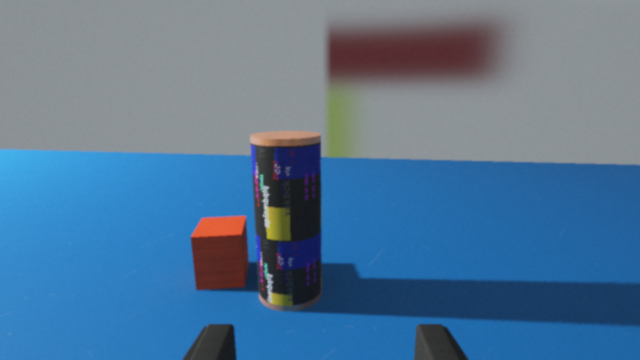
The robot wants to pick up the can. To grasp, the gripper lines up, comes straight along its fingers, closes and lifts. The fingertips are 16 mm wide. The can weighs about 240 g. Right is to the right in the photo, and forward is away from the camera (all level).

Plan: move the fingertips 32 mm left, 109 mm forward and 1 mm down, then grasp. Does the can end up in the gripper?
No

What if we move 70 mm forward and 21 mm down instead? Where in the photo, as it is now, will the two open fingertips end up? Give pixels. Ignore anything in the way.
(265, 293) and (381, 293)

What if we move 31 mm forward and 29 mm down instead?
(253, 351) and (394, 351)

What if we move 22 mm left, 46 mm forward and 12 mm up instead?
(213, 261) and (350, 261)

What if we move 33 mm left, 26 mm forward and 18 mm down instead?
(182, 337) and (329, 338)

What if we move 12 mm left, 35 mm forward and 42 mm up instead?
(222, 213) and (375, 213)

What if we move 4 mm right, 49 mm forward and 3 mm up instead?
(264, 274) and (398, 274)
